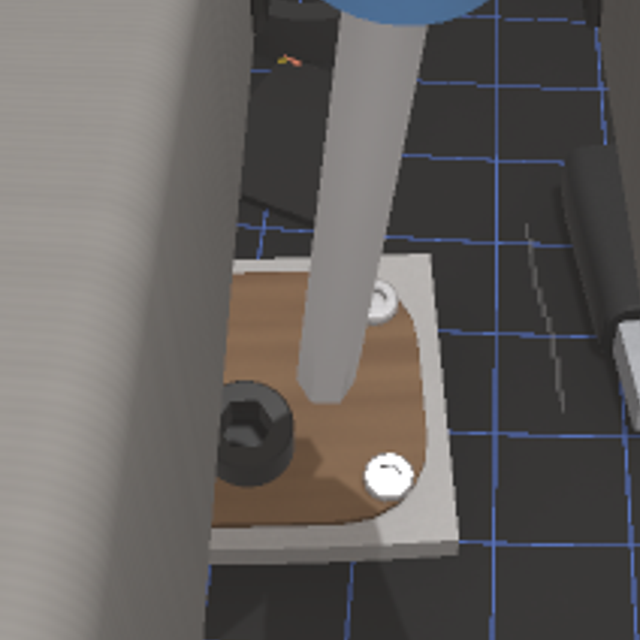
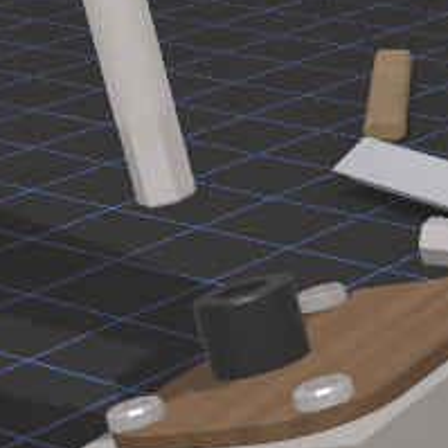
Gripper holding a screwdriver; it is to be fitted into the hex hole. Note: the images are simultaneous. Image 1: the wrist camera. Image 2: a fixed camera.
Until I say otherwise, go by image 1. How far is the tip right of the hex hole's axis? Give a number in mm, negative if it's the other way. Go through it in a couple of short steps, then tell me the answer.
Tip at [325, 381], hex hole at [245, 423]
Gap along the axis ≈ 13.9 mm
Pushed straight in, it lands at [324, 417]
Its miss has a component of 79.1 px right
Scale that way ≈ 8.09 px/mm
Offset = 79.1 / 8.09 = 9.8 mm
Final answer: 9.8

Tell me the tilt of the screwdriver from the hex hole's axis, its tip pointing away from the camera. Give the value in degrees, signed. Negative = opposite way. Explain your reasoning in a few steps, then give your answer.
If it were straight, the screwdriver would be seen about 19° from end-on
It's seen about 23° from end-on
Its tail end leans 23 - 19 = 4° farther from the camera, so its tip points closer to the camera
Final answer: -4

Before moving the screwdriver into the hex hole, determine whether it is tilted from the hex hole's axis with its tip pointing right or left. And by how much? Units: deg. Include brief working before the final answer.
Tip at [325, 381]
50 mm back along its center line: [359, 172]
If it were straight, that would be at [332, 197]
The difference has a component of 27.9 px right
At about 11.25 px/mm, that's 27.9 / 11.25 = 2.5 mm
Its tail end leans asin(2.5 / 50) = 3° that way, so its tip points left
Final answer: left, 3°

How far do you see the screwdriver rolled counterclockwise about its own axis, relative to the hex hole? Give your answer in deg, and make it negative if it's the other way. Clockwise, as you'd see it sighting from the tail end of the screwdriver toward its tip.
-4

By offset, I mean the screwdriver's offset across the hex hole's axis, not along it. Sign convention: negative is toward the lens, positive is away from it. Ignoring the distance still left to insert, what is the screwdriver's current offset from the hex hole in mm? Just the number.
0.7

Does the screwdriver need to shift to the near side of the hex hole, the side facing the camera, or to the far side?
near
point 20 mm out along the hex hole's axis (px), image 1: [239, 370]
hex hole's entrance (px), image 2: [241, 289]
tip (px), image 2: [167, 199]
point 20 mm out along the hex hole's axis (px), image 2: [197, 126]
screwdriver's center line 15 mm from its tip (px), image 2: [134, 72]
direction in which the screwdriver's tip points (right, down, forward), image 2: [0.22, 0.96, 0.19]
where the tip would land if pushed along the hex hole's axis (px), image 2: [199, 315]

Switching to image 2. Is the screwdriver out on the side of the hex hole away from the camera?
No

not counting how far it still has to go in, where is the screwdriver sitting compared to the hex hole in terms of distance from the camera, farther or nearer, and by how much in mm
nearer, 8.2 mm
